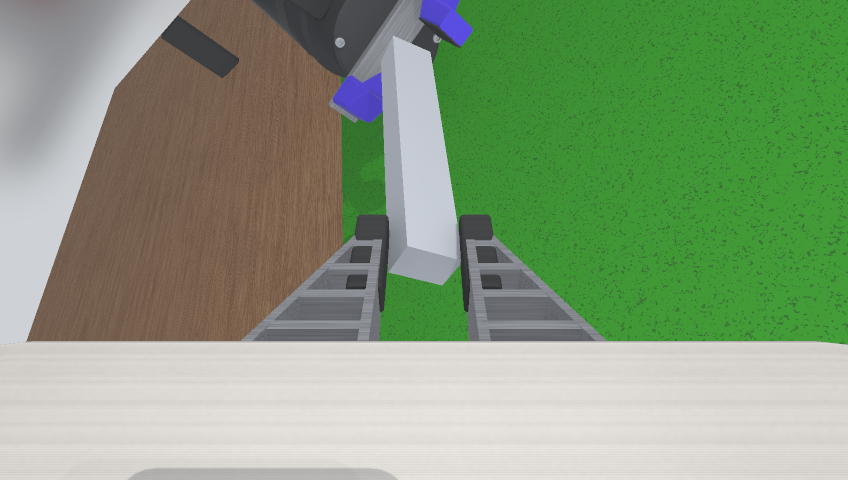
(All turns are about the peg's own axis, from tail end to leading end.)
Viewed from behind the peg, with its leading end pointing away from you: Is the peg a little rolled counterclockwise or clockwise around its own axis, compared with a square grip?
clockwise
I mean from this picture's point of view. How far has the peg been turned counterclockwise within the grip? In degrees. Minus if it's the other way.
-27
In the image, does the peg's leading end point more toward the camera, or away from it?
away
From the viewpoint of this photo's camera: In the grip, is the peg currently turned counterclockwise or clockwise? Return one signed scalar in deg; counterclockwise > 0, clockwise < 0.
-27
